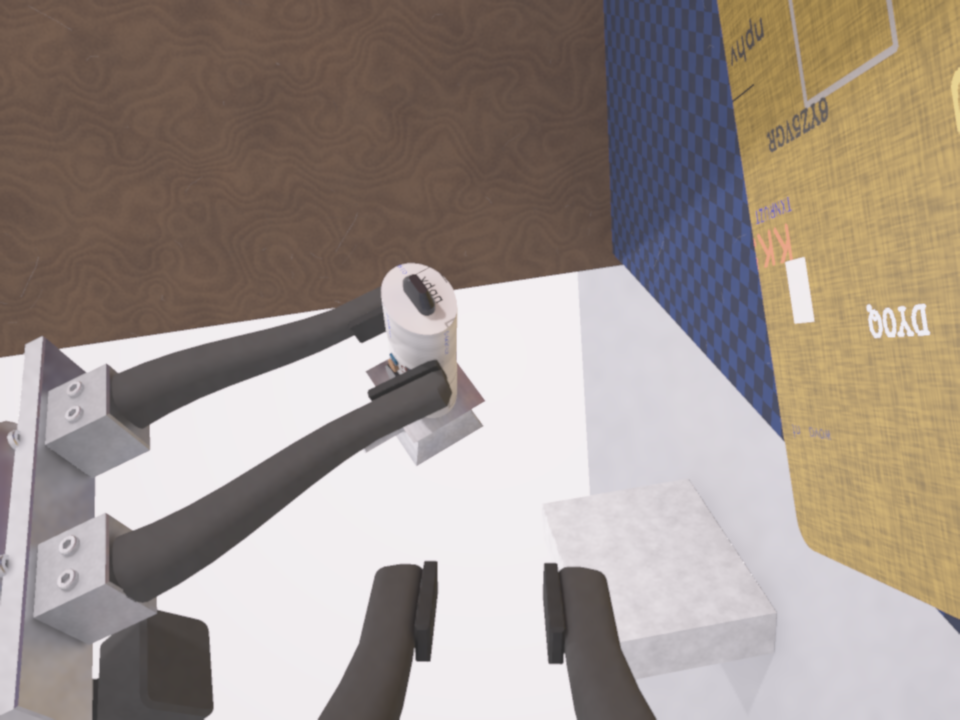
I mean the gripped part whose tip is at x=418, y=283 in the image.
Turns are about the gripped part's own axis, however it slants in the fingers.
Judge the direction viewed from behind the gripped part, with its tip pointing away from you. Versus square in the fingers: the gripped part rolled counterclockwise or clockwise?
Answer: clockwise
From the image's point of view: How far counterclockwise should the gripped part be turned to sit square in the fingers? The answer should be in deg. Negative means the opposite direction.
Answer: -17
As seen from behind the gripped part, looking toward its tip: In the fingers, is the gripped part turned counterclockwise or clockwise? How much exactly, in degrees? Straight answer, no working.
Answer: 17° clockwise
